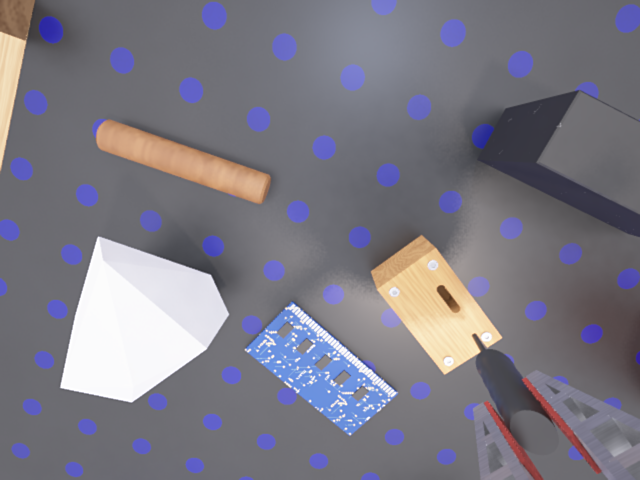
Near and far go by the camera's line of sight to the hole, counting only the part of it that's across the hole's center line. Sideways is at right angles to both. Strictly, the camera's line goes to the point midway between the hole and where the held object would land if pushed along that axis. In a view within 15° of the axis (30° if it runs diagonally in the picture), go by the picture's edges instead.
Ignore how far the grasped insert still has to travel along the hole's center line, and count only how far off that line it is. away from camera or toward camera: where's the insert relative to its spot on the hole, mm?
away from camera, 13.4 mm
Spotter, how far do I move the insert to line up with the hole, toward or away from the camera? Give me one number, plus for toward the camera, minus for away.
+13.4 mm
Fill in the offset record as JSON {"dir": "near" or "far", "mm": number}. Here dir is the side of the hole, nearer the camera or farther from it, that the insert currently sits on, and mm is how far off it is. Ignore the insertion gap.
{"dir": "far", "mm": 13.4}
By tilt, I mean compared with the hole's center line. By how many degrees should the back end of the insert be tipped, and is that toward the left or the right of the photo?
5°, toward the right.
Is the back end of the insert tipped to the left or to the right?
left
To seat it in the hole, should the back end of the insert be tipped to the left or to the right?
right
